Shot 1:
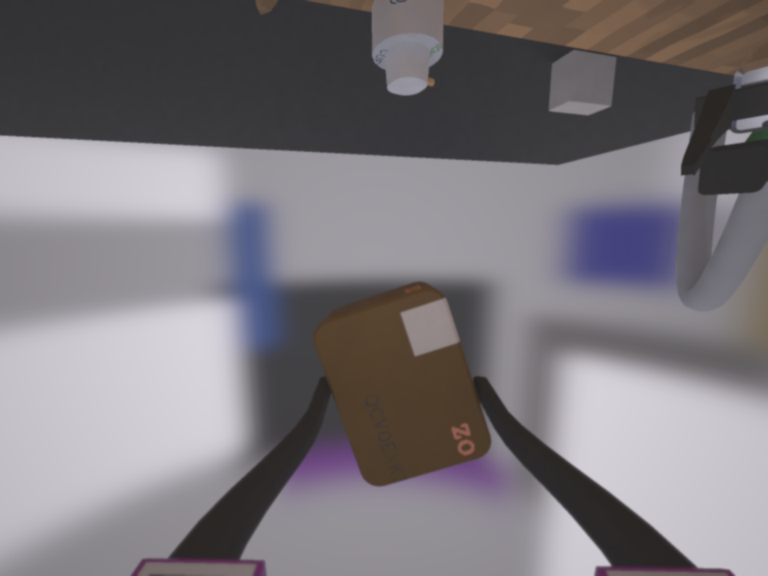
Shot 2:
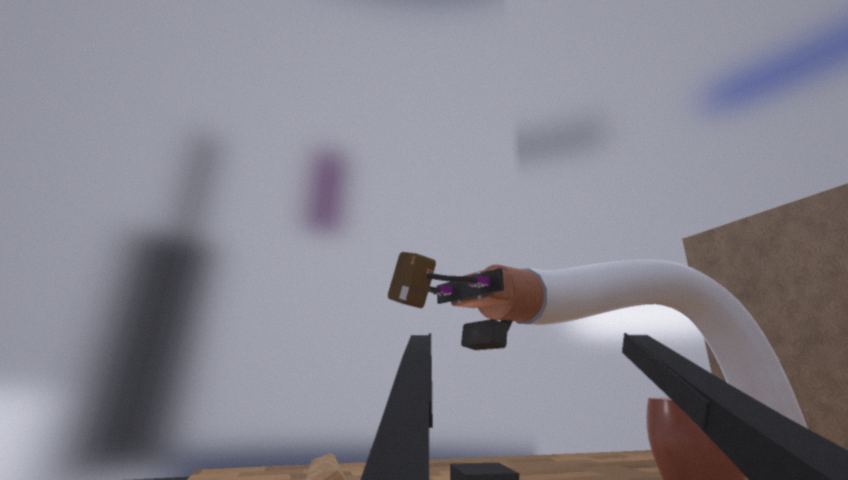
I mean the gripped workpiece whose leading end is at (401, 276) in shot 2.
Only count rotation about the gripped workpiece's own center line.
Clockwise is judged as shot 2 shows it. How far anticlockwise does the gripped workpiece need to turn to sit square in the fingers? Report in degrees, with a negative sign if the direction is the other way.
18
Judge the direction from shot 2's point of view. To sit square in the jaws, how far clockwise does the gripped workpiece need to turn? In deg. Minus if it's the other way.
-18
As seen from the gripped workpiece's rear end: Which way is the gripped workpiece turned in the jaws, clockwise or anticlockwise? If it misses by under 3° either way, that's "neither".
Anticlockwise
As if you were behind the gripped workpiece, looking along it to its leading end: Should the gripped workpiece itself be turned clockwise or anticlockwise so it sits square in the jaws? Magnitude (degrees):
18° clockwise
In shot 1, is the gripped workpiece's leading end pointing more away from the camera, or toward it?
Away
